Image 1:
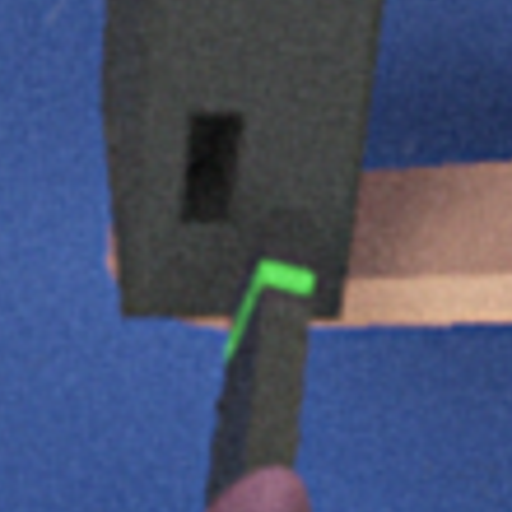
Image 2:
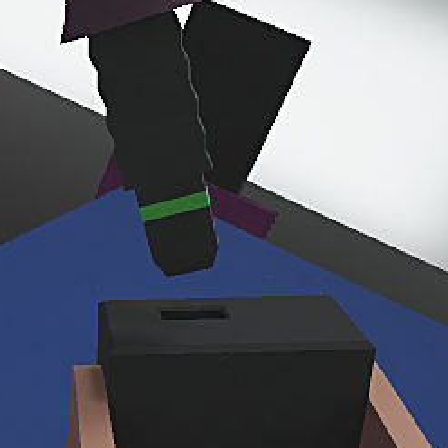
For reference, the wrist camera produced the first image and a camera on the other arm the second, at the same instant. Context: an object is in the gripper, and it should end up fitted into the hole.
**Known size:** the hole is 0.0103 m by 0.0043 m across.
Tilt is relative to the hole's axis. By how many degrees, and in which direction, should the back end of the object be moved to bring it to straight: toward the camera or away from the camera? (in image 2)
5°, toward the camera
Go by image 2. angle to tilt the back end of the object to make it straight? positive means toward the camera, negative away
+5°
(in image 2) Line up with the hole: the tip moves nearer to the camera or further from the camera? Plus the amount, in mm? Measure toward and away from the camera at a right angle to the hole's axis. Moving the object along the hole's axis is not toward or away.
further, 5.1 mm
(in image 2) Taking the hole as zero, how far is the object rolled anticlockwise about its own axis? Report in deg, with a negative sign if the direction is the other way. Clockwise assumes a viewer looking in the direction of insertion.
-12
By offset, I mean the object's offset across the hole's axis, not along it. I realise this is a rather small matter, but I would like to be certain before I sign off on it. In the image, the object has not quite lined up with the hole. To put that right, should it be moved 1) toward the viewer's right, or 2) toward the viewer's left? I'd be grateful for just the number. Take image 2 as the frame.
1
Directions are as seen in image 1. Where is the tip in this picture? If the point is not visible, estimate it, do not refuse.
[276, 237]
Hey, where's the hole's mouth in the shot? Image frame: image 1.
[212, 172]
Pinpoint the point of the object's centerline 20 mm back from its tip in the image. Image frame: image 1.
[258, 401]
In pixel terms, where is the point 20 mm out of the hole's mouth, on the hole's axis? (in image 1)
[230, 273]
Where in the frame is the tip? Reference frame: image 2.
[190, 270]
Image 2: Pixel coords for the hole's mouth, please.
[192, 312]
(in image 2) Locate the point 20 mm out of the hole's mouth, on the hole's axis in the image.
[200, 193]
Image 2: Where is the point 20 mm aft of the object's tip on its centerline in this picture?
[159, 142]
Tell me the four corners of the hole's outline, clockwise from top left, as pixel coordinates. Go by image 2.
[159, 308], [221, 306], [227, 317], [163, 318]
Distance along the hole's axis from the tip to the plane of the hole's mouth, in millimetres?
9.3 mm
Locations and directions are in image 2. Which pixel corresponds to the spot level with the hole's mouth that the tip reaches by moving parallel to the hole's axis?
[187, 325]
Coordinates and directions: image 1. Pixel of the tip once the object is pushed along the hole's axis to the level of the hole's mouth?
[266, 191]
